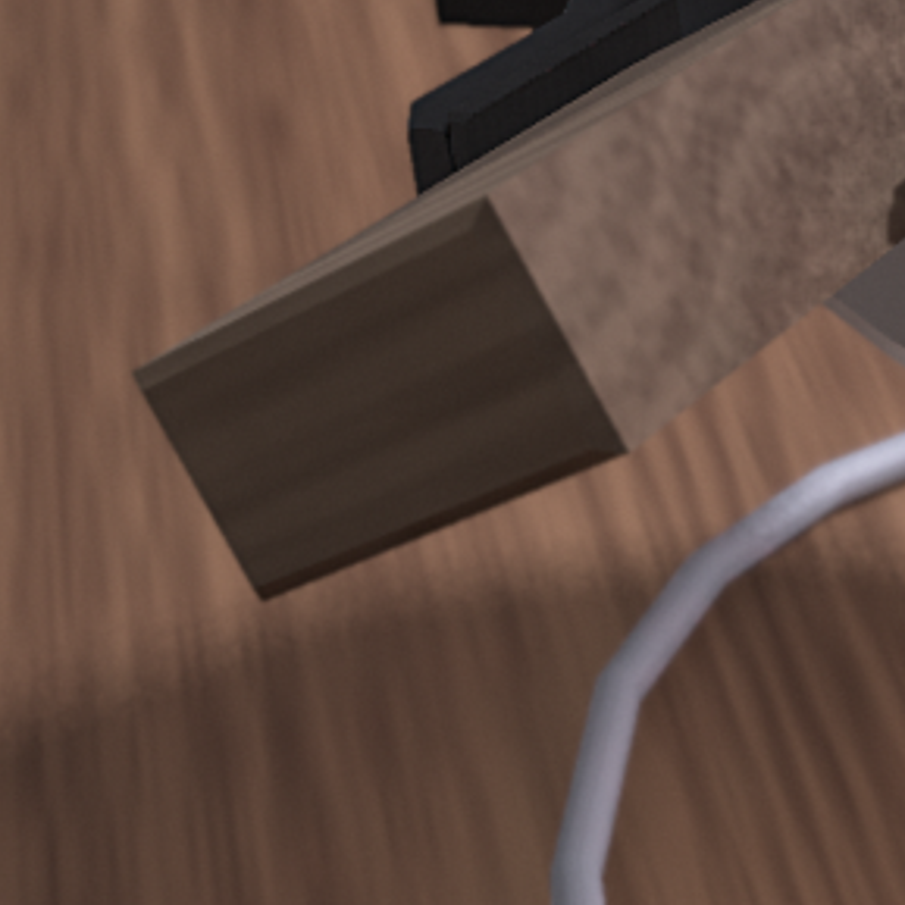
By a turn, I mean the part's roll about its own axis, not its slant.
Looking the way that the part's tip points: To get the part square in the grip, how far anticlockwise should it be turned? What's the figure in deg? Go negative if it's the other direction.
25

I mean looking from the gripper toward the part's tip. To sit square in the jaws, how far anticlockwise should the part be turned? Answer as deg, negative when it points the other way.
25
